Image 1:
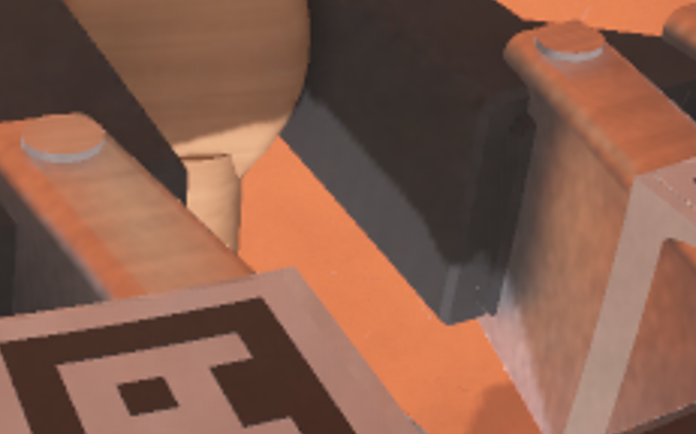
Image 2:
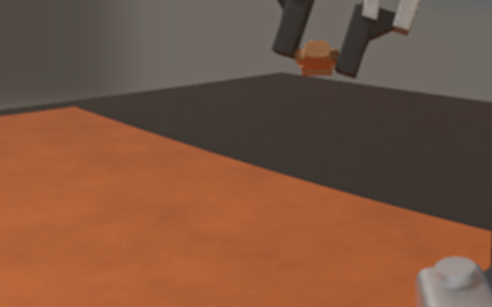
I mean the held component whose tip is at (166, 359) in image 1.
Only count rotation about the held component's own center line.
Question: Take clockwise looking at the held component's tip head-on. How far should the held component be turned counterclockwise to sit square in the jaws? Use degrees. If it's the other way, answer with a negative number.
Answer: -18
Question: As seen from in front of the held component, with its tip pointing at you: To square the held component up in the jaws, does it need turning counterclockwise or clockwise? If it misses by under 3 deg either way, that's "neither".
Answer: clockwise
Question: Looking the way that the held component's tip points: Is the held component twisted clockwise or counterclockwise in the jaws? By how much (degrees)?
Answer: clockwise, 18 deg
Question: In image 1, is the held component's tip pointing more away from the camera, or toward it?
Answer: away
